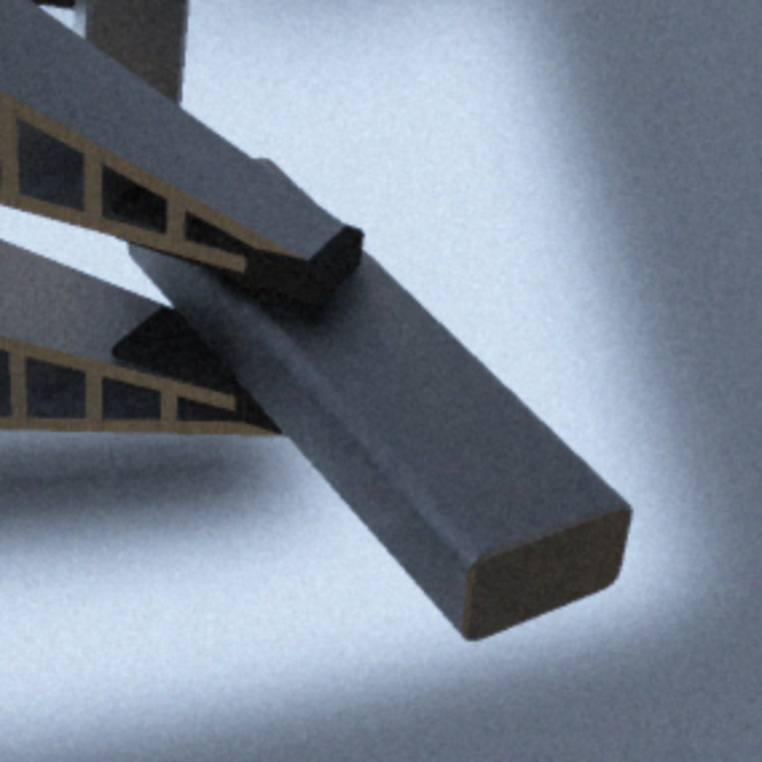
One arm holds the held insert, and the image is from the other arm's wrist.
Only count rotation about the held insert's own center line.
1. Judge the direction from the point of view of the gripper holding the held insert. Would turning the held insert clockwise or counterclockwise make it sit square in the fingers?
counterclockwise

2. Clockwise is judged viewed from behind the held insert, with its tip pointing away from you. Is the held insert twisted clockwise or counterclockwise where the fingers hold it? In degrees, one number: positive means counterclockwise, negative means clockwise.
-7

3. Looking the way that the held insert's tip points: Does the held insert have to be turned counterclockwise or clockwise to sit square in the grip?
counterclockwise
